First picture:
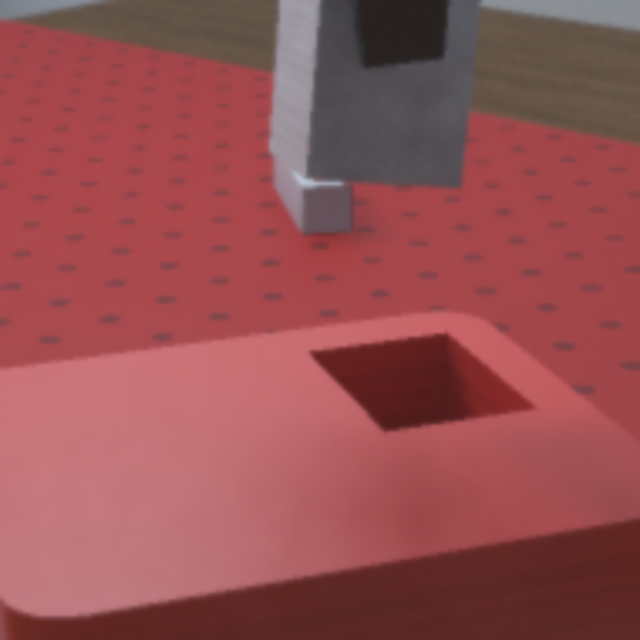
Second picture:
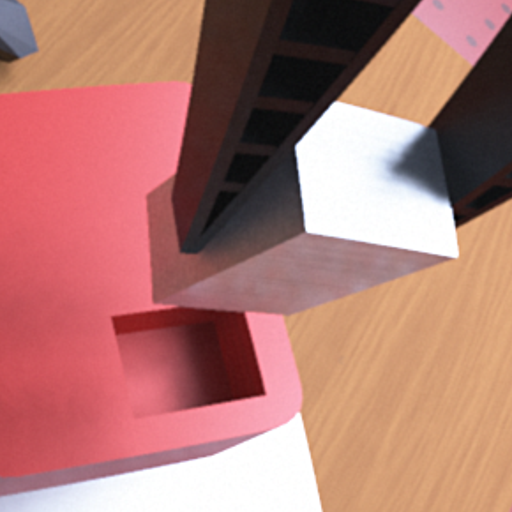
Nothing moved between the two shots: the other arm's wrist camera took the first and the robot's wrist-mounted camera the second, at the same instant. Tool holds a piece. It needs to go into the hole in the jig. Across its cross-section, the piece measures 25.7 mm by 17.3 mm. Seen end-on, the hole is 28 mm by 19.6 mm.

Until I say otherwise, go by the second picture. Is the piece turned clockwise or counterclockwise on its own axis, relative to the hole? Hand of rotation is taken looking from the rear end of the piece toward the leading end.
Clockwise
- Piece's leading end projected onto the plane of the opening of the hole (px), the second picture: (162, 313)
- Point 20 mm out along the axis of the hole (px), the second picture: (233, 322)
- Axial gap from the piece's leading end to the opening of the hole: 28.4 mm
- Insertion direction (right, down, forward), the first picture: [0.02, 0.90, 0.43]
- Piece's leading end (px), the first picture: (360, 170)
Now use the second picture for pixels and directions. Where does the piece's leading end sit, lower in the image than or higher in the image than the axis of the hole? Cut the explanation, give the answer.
Higher
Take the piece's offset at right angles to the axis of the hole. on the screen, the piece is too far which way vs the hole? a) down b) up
b
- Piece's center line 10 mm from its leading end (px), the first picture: (368, 80)
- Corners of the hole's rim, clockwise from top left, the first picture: (306, 351), (447, 332), (538, 408), (384, 432)
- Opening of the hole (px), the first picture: (418, 379)
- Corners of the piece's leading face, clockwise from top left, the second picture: (145, 195), (278, 213), (288, 316), (152, 304)
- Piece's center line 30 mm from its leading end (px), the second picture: (335, 197)
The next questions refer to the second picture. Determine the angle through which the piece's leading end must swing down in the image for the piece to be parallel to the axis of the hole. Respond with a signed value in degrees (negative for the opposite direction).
7
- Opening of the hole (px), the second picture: (190, 356)
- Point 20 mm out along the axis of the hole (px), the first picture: (419, 223)
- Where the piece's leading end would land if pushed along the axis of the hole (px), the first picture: (361, 399)
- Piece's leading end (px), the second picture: (219, 256)
